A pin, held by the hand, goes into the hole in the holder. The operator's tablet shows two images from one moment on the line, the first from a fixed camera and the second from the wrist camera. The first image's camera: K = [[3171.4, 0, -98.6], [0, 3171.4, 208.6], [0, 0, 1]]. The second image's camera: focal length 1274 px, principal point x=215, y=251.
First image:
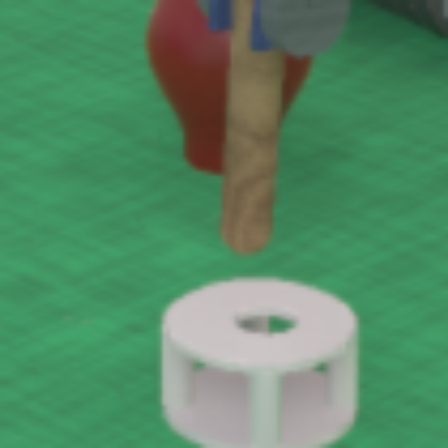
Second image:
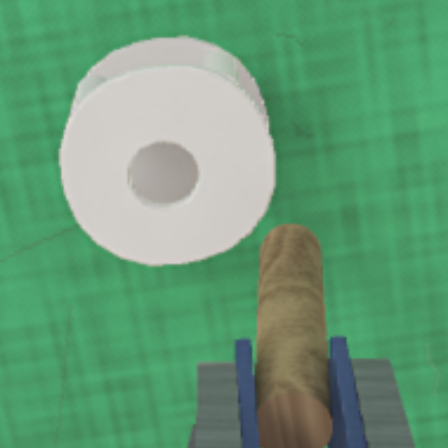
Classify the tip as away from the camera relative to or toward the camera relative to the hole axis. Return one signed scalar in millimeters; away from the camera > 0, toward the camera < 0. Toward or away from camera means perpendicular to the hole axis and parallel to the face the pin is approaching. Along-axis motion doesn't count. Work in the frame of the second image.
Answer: 10

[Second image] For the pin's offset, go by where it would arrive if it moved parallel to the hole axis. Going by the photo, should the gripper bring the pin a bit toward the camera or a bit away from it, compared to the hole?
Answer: A bit toward the camera, 10 mm.

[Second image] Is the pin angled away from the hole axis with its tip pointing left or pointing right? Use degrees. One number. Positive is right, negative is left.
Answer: 4

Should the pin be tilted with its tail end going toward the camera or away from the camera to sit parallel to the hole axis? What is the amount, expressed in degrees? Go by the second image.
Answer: 0°
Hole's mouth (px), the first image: x=266, y=319
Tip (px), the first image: x=244, y=250
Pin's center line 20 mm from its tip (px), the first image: x=251, y=139
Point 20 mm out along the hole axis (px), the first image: x=267, y=202
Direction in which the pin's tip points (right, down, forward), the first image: [-0.01, 0.89, 0.46]
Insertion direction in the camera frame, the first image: [0.04, 0.91, 0.41]
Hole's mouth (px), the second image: x=164, y=176
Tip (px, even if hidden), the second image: x=290, y=241
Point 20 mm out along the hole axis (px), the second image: x=161, y=231
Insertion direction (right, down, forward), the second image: [-0.02, -0.40, 0.92]
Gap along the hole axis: 3 mm
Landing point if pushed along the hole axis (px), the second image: x=289, y=234
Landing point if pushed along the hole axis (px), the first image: x=244, y=266

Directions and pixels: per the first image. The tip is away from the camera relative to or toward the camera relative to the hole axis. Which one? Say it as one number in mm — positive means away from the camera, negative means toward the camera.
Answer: 19

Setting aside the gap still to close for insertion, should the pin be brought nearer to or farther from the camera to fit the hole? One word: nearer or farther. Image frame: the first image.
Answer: nearer

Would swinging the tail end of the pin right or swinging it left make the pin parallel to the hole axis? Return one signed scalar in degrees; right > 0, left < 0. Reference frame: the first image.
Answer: -3

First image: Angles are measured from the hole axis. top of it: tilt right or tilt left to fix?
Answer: left
